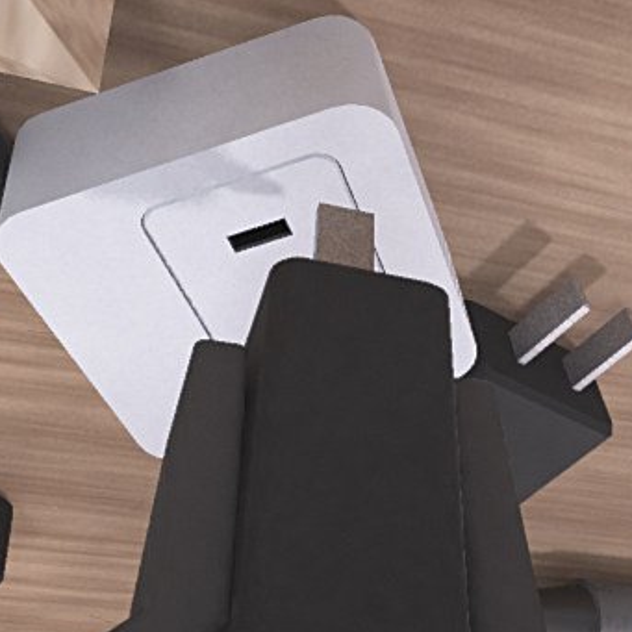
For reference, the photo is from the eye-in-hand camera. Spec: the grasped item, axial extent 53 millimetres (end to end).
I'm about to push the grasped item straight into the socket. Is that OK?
Not yet. Tilt the grasped item's rear end 8.2 degrees right and 5.0 degrees to the near side, pivoting on its leading end. Roll it 32.8 degrees counterclockwise, as seen from its rear end. Move the grasped item 6.8 mm left and 12.4 mm to the far side. Then push it straight in.
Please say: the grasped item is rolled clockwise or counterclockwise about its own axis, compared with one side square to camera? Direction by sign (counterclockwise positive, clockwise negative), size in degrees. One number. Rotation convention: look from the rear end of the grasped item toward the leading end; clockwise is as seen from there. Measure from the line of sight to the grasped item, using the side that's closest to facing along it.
-13.0
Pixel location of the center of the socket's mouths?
(277, 269)
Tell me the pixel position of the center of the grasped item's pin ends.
(330, 246)
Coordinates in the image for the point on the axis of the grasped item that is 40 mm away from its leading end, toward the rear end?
(316, 584)
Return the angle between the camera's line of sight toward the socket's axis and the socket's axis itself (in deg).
43.5 degrees
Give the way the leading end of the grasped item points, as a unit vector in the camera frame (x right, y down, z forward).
[0.04, -0.71, 0.71]
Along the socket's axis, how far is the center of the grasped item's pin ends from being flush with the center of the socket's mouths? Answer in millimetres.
10.5 mm
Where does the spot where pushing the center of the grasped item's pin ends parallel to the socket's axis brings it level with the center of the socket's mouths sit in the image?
(321, 189)
